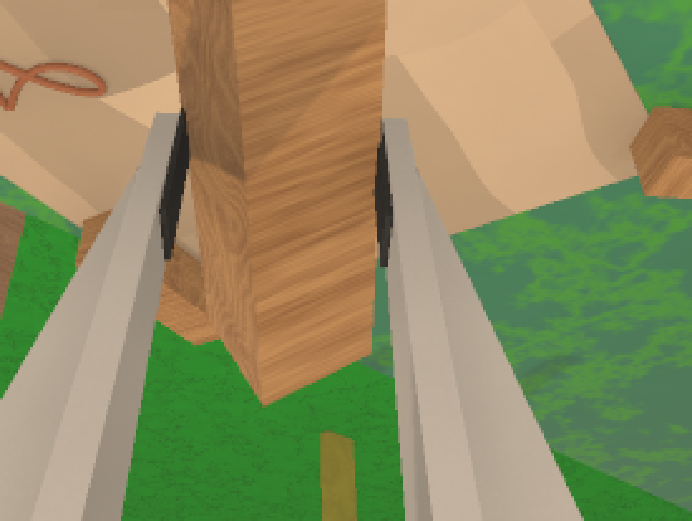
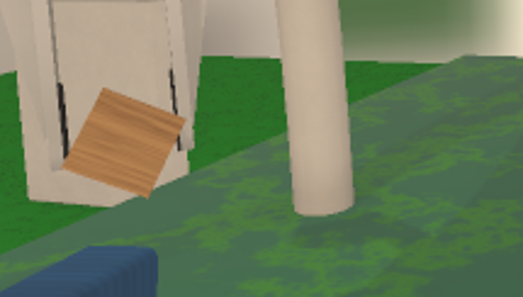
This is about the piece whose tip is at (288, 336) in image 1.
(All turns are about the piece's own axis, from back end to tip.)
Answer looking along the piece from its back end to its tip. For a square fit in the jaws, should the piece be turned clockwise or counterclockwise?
clockwise

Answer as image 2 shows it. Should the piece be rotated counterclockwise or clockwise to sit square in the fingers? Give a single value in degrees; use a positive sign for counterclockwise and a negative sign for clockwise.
+31

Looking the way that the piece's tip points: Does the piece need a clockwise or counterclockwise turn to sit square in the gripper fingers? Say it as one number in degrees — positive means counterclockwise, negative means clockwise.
-31

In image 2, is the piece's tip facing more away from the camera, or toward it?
toward
